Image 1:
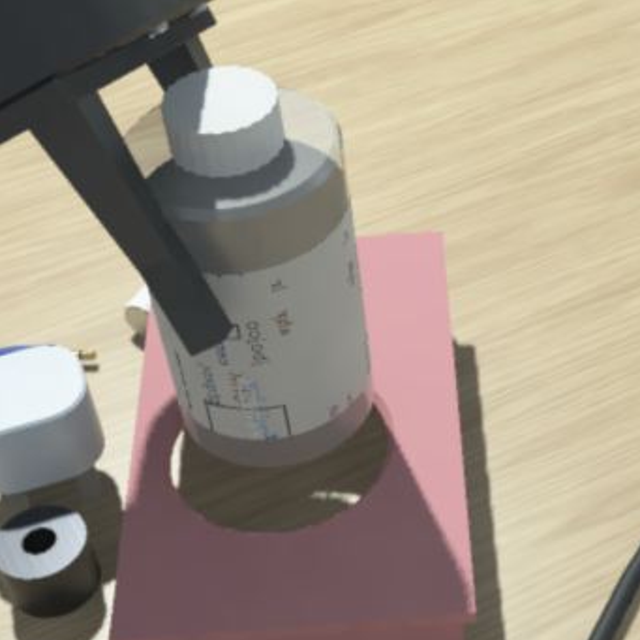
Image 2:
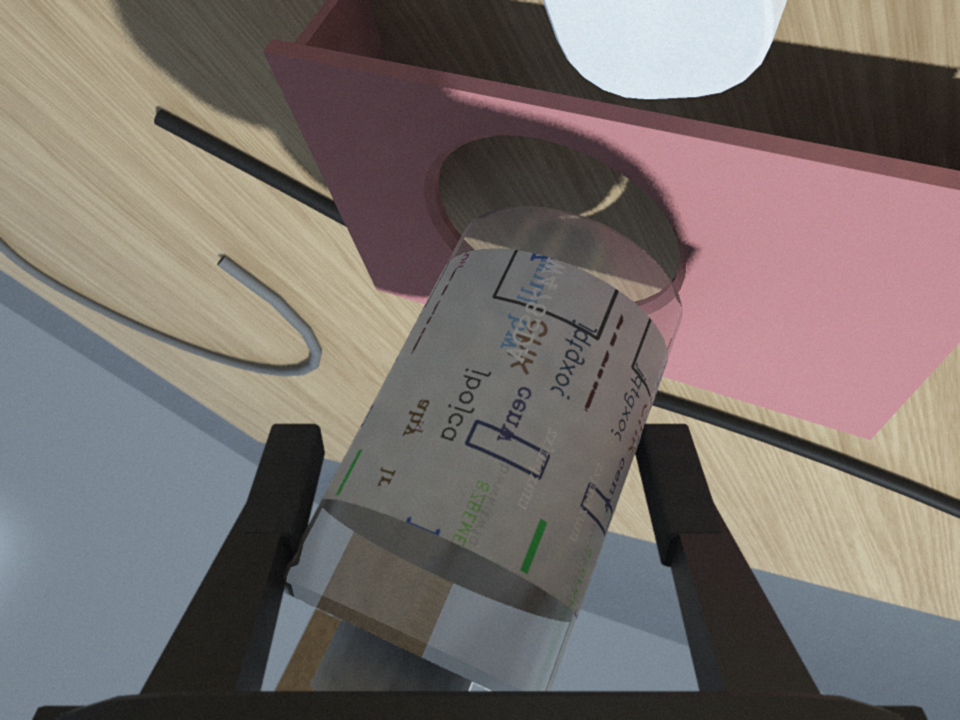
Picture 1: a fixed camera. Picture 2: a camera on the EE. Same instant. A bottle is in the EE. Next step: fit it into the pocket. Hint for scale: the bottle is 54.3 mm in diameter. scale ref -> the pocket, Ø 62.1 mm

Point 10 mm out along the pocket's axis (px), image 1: (273, 418)
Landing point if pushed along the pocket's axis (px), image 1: (283, 420)
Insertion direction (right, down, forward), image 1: [0.04, 0.67, 0.74]
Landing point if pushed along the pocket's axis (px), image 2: (581, 252)
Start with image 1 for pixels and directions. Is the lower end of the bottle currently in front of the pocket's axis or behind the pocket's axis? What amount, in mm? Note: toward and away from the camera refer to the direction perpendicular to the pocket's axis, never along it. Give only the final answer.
Behind, 8.0 mm
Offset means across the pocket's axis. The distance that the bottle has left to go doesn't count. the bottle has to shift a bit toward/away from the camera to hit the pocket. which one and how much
toward, 8.0 mm
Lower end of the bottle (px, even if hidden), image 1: (279, 399)
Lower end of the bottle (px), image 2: (569, 280)
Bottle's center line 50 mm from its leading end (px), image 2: (485, 472)
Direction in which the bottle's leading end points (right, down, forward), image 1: [0.04, 0.67, 0.74]
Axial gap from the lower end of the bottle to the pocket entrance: 8.6 mm
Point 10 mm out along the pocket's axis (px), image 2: (533, 273)
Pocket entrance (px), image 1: (278, 442)
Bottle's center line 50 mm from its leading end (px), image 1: (252, 263)
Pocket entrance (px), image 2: (548, 240)
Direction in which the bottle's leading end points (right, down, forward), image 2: [0.40, -0.83, 0.39]
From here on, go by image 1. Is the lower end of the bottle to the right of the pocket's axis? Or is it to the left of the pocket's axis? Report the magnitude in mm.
Right, 2.6 mm
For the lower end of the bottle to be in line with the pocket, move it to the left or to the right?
Left
